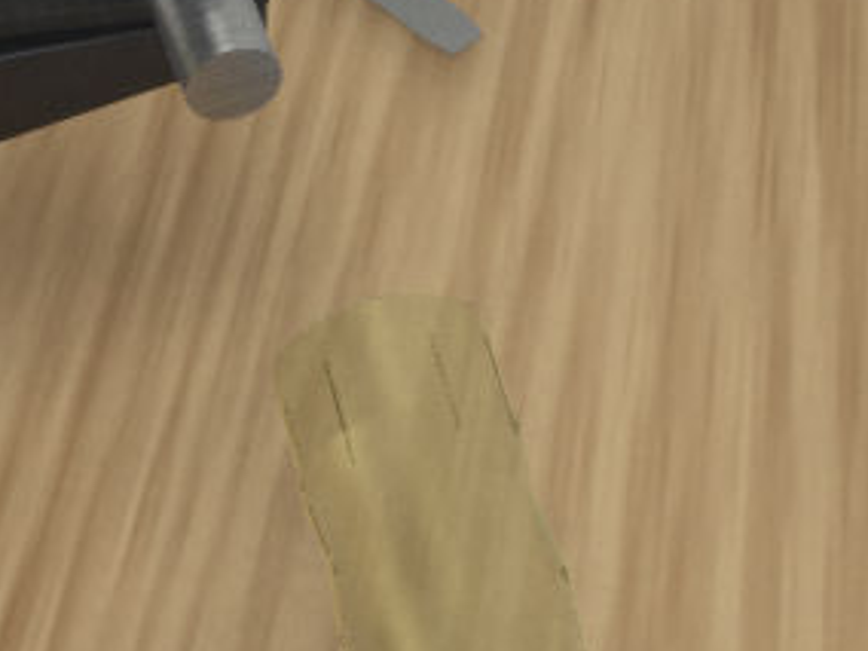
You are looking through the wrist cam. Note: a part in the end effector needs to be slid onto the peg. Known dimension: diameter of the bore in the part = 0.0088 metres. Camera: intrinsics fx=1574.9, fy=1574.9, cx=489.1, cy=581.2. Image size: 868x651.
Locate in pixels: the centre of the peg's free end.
(234, 85)

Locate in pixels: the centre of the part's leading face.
(378, 353)

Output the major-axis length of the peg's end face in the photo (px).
101 px

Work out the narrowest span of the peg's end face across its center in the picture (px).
67 px

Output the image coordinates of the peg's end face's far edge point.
(247, 115)

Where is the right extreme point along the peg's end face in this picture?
(281, 66)

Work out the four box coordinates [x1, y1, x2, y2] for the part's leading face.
[271, 290, 483, 408]

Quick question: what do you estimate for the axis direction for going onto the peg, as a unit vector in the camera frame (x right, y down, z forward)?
[-0.37, -0.87, 0.33]

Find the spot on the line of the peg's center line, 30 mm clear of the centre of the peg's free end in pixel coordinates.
(355, 383)

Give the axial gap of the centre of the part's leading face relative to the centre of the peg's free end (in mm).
27 mm

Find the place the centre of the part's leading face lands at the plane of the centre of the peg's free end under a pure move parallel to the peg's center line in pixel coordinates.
(269, 90)

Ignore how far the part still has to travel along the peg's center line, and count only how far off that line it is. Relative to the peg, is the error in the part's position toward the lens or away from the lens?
Away from the lens

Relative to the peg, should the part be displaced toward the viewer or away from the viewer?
Toward the viewer

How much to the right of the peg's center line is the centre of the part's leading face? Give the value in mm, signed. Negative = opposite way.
3

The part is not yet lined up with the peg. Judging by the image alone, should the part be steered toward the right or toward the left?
Toward the left

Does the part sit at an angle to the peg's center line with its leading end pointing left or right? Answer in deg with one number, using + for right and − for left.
5

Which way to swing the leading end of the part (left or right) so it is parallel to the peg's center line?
left
